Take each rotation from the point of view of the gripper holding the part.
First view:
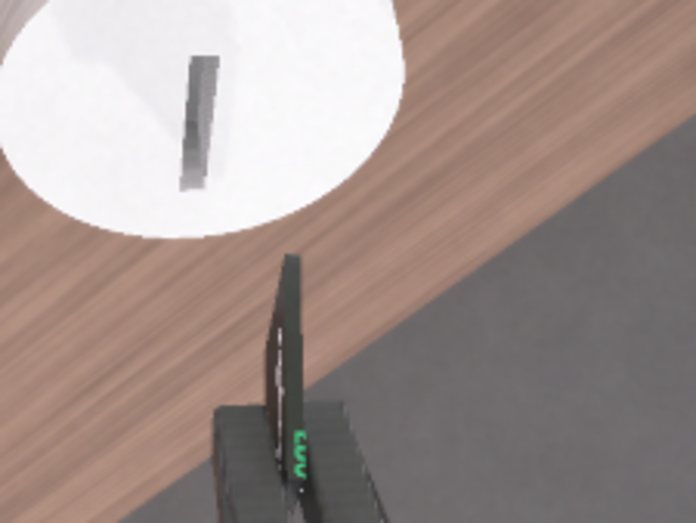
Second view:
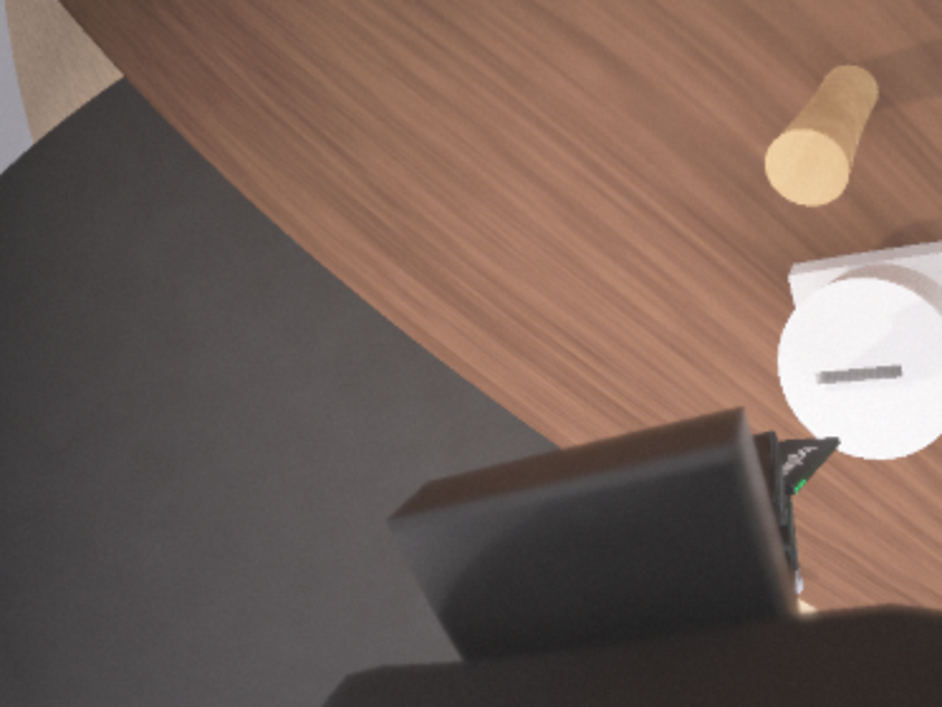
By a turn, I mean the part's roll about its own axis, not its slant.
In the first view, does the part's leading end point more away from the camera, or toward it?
away
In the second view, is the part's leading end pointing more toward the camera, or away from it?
away
